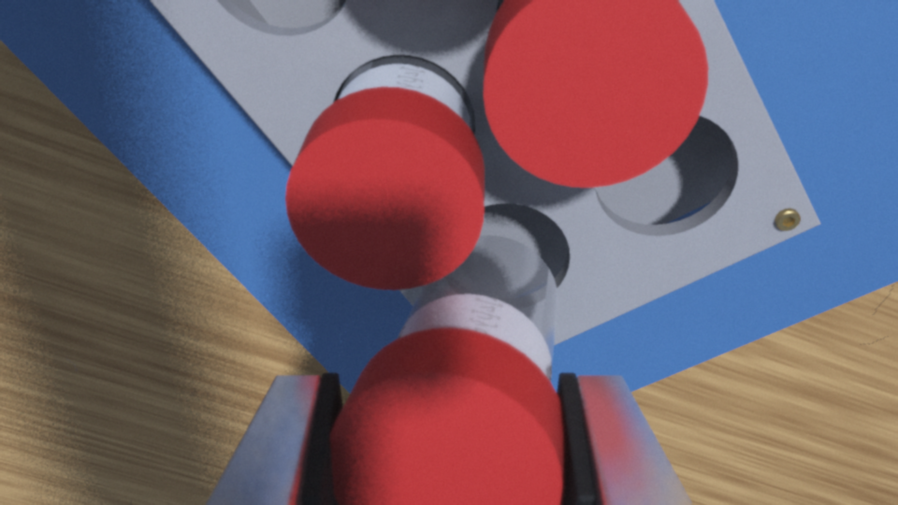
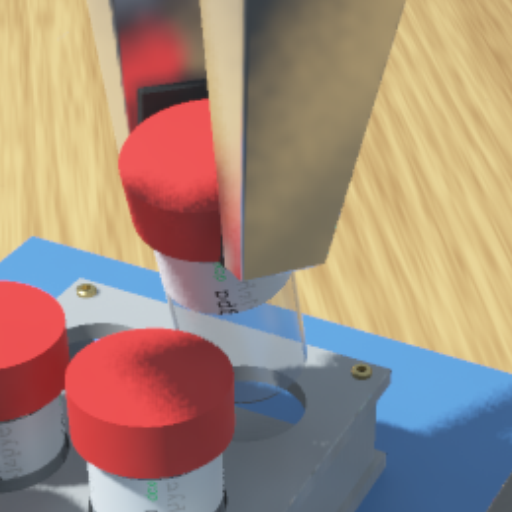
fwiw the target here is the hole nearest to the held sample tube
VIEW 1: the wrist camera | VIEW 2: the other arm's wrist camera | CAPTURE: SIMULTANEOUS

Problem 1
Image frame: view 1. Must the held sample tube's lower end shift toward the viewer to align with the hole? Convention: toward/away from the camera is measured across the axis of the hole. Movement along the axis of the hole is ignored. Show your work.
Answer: View 1: leading end at (491, 295), hole at (504, 259)
View 2: leading end at (246, 360), hole at (243, 402)
Let g be the gap along the axis, d the offset away from view 1's camera, and s the offset to the right in view 1
s ≈ -2.9 mm
In view 1 it looks 7.4 mm out along the axis: 0.57 g + 0.82 d + 0.01 s = 7.4
In view 2 it looks 0.8 mm across the axis (right is positive): 0.86 d - 0.51 s = 0.8
Solving: g = 14.2 mm, d = -0.8 mm
Final answer: no

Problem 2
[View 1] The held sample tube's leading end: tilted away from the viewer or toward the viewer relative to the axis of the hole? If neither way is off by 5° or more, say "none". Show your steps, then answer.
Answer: Leading end at (491, 295)
50 mm back along its center line: (452, 436)
If it were straight, that would be at (491, 492)
The difference has a component of 48.2 px toward the viewer
At about 4.46 px/mm, that's 48.2 / 4.46 = 10.8 mm
Its tail end leans asin(10.8 / 50) = 12° that way, so its leading end points away from the viewer
Final answer: away

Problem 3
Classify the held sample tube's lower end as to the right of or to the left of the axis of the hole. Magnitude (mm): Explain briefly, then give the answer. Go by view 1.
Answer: Leading end at (491, 295), hole at (504, 259)
Gap along the axis ≈ 14.2 mm
Pushed straight in, it lands at (491, 256)
Its miss has a component of 13.3 px to the left
Scale that way ≈ 4.51 px/mm
Offset = 13.3 / 4.51 = 2.9 mm
Final answer: 2.9 mm left

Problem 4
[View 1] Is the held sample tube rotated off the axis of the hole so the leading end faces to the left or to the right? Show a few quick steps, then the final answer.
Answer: Leading end at (491, 295)
50 mm back along its center line: (452, 436)
If it were straight, that would be at (491, 492)
The difference has a component of 37.1 px to the left
At about 6.6 px/mm, that's 37.1 / 6.6 = 5.6 mm
Its tail end leans asin(5.6 / 50) = 6° that way, so its leading end points to the right
Final answer: right
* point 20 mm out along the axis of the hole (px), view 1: (506, 316)
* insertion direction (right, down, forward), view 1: [0.04, -0.56, 0.83]
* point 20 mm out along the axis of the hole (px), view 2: (242, 331)
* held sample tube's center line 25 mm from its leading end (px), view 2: (230, 281)
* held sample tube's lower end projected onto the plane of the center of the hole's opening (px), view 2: (247, 410)
